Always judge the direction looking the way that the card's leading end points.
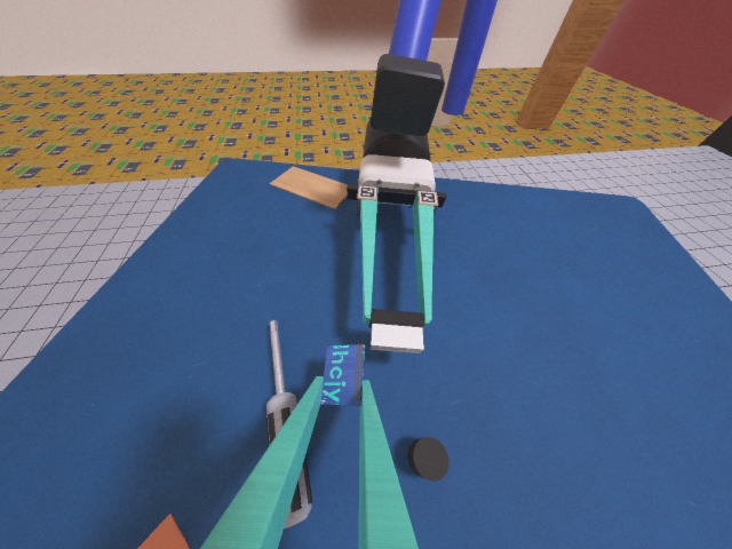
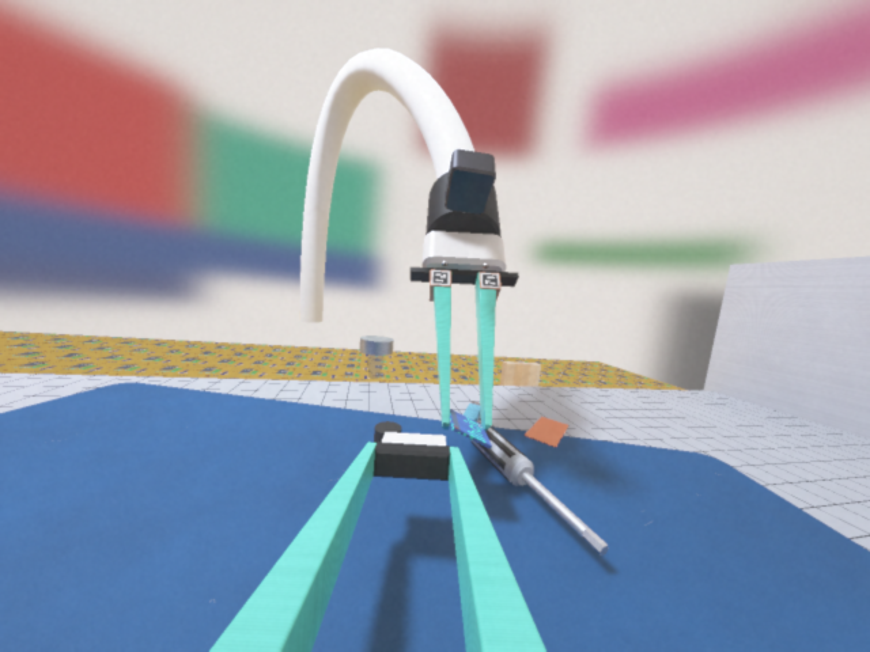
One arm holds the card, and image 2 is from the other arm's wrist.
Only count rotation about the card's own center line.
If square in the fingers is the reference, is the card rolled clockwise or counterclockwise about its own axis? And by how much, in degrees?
24° counterclockwise
